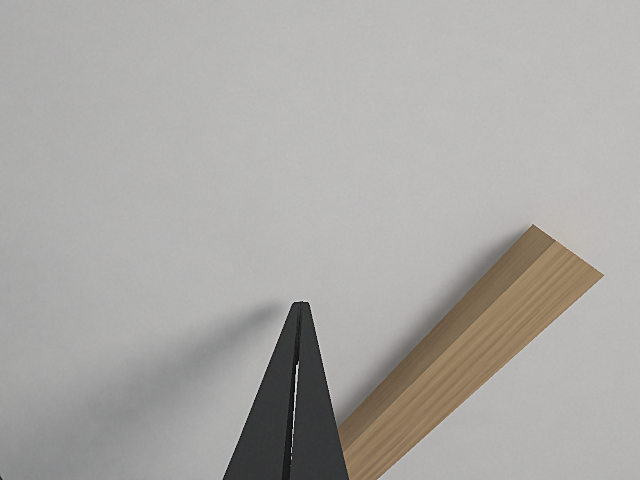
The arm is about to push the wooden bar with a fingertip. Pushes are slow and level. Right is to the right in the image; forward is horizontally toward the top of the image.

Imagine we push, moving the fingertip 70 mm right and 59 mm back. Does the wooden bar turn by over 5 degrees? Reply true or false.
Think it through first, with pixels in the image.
The push goes from (301, 305) to (455, 412).
In the image, it goes mostly right.
The center of mass is at (436, 375). Projected to the push's height, it's at (438, 379).
The push's line passes below the center of mass.
Pushing right, below the center of mass, turns it counterclockwise.
Answer: true
